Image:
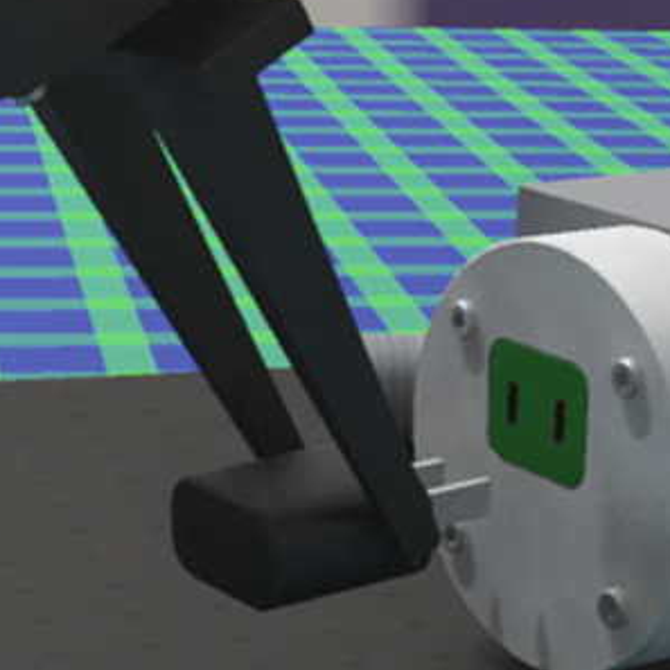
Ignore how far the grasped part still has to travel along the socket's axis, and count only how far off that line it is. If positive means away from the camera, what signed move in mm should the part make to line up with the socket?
-14.4 mm

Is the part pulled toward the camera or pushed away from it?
pushed

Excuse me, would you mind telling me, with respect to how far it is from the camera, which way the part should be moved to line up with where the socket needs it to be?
Nearer the camera

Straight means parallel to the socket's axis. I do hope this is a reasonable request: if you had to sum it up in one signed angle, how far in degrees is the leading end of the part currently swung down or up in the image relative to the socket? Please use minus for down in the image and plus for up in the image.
+2°

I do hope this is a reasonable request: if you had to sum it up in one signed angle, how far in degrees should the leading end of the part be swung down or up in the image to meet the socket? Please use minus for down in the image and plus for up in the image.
-2°

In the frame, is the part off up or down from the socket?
down
